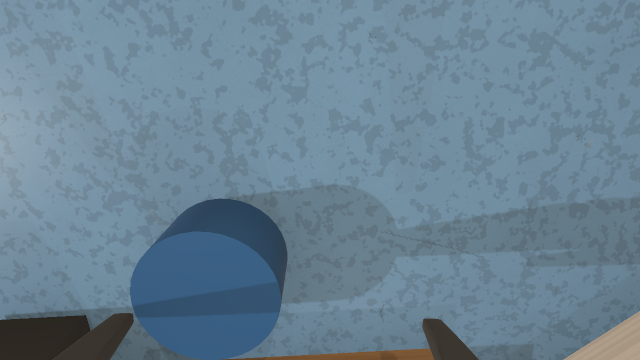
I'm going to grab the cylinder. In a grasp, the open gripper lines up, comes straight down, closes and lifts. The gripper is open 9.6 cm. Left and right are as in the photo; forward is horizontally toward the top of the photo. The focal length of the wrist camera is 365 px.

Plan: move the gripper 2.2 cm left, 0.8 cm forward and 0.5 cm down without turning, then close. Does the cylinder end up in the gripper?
Yes
